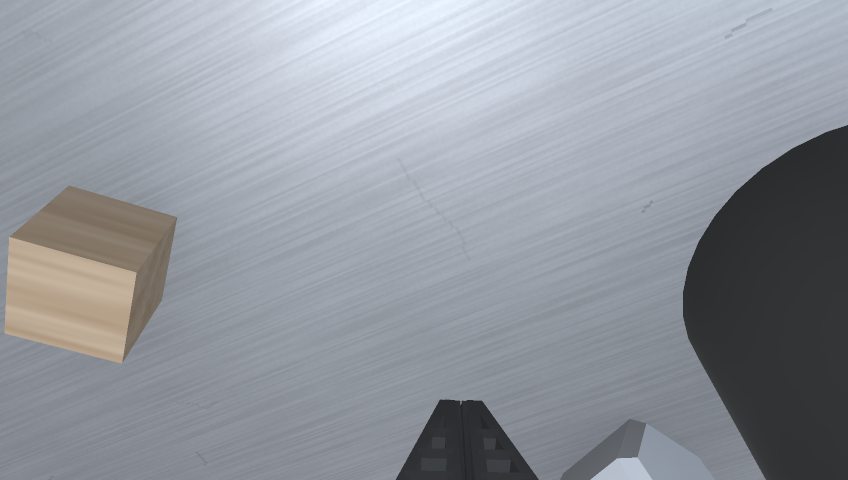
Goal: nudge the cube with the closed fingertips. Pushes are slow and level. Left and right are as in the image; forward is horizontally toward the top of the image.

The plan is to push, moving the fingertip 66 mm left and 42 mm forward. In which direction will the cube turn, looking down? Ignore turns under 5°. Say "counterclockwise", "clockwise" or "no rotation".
counterclockwise
